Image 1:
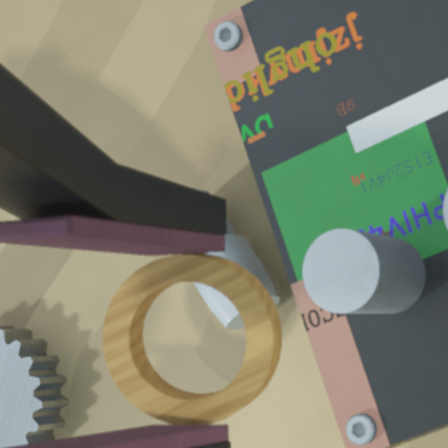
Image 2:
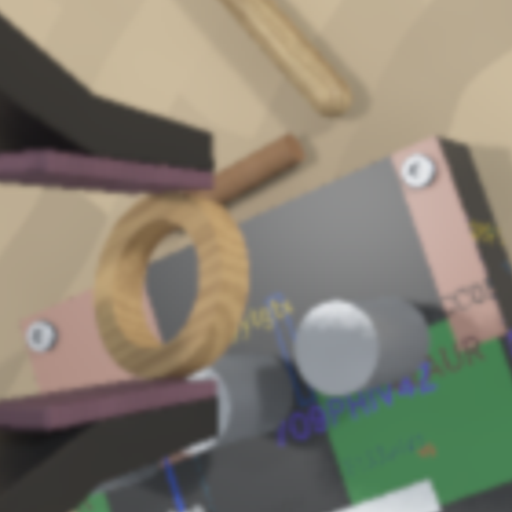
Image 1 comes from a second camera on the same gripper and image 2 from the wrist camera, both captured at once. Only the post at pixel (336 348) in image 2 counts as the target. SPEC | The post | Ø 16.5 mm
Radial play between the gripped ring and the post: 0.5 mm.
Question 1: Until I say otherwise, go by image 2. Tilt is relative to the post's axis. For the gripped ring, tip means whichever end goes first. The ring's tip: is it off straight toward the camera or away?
Toward, by 14.1°.

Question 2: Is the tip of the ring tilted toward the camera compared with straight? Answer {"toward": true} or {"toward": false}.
{"toward": true}

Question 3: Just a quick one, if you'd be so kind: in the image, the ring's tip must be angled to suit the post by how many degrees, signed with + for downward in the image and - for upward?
-8.0°

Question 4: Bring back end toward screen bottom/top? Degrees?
Toward screen bottom, 8.0°

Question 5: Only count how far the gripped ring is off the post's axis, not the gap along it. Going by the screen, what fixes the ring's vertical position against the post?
Bring it lower

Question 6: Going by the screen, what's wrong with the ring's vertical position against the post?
It's high

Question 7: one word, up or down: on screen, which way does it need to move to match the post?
down

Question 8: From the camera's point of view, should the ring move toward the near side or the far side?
Toward the far side.

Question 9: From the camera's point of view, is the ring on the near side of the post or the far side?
The near side.

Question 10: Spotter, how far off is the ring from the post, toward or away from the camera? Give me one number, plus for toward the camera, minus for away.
+1 mm
